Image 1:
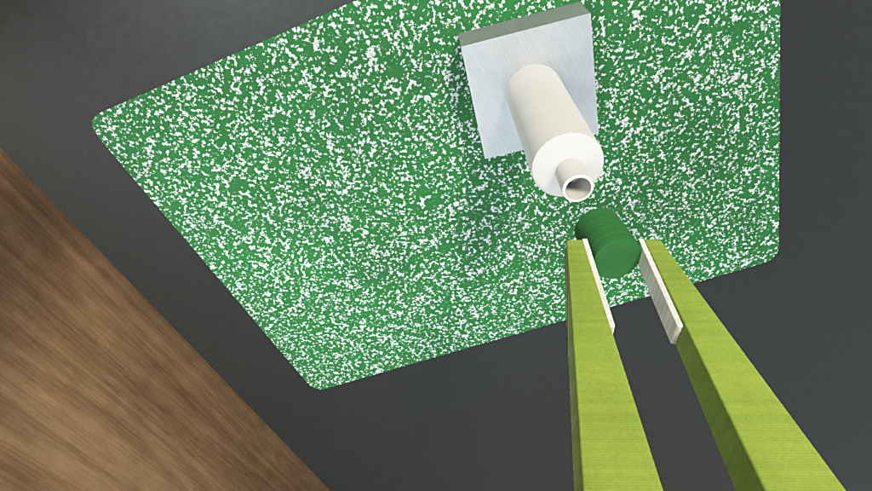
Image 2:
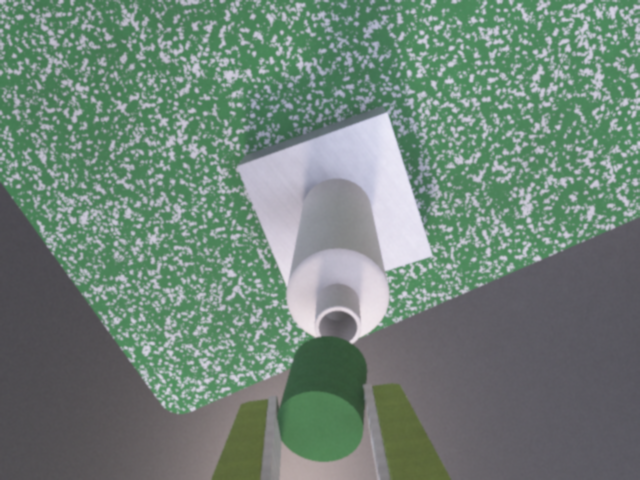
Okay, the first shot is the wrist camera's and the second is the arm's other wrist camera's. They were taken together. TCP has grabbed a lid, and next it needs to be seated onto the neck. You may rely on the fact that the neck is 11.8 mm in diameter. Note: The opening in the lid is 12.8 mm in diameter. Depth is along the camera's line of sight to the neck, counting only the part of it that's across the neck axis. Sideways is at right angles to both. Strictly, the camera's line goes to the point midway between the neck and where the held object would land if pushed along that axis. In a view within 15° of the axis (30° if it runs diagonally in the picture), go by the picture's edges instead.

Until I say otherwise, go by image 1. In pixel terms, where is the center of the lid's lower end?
(596, 227)
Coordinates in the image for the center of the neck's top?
(578, 188)
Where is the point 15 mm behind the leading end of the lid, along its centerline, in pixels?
(613, 252)
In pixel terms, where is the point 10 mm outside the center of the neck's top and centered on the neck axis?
(584, 203)
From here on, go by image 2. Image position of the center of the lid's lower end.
(329, 367)
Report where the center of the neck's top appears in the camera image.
(338, 327)
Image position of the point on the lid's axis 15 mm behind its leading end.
(321, 414)
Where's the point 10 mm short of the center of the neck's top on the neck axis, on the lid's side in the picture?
(338, 349)
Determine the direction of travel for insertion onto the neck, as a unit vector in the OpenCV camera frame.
[0.03, -0.34, 0.94]
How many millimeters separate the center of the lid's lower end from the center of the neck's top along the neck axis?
21.2 mm
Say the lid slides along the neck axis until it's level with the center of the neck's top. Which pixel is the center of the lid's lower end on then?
(330, 319)
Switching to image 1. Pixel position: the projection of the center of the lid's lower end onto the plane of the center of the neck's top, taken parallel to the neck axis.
(581, 194)
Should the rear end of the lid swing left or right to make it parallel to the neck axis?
left
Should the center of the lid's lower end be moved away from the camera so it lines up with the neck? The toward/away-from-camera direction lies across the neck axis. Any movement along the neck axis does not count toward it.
no
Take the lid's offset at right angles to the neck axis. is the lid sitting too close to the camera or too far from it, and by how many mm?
too far from the camera, 3.0 mm
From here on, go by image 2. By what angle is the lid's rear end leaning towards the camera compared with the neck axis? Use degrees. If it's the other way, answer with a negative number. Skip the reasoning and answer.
-2.1
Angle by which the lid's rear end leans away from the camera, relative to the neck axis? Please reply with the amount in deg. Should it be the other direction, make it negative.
2.1
